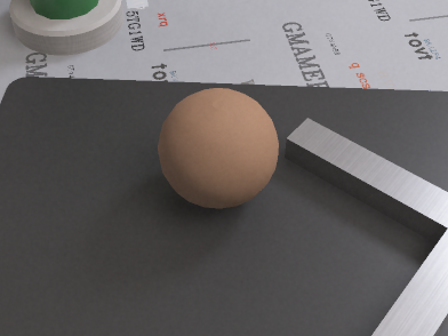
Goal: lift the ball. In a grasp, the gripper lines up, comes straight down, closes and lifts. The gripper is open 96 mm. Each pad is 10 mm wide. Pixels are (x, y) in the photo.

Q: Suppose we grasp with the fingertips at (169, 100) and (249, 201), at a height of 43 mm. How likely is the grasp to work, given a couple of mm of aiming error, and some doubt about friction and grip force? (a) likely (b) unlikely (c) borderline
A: a
